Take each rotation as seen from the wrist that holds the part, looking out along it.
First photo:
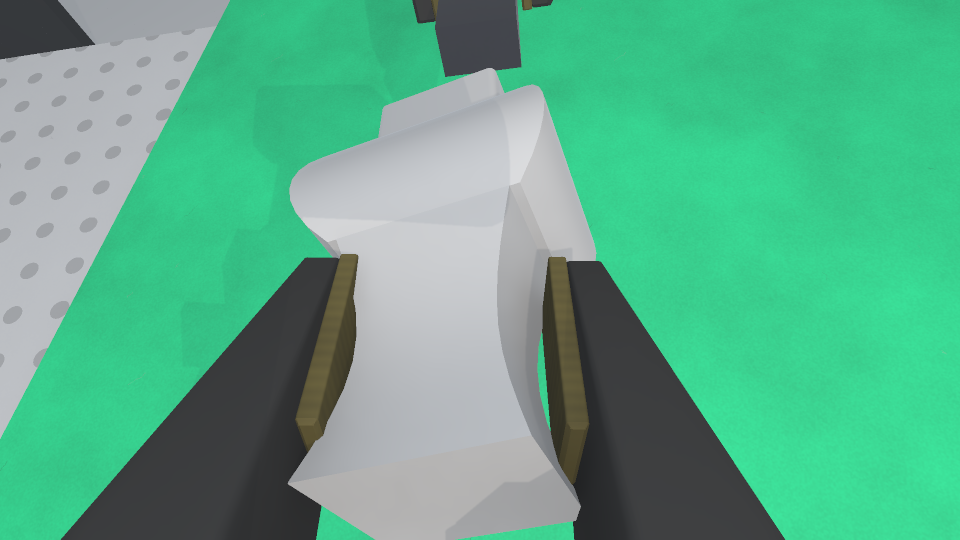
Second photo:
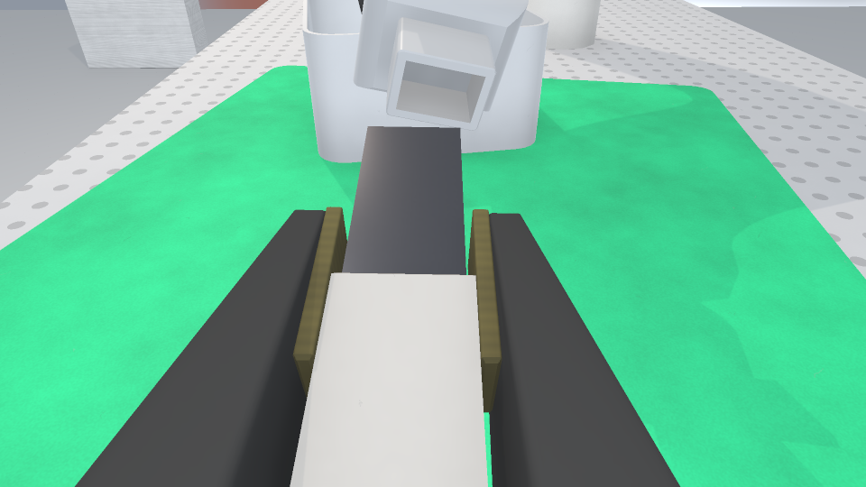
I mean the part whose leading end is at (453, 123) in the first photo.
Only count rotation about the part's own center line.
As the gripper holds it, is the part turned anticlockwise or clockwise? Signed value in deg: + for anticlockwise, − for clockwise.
21.4
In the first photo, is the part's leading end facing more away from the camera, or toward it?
Away
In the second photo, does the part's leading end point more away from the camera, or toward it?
Toward
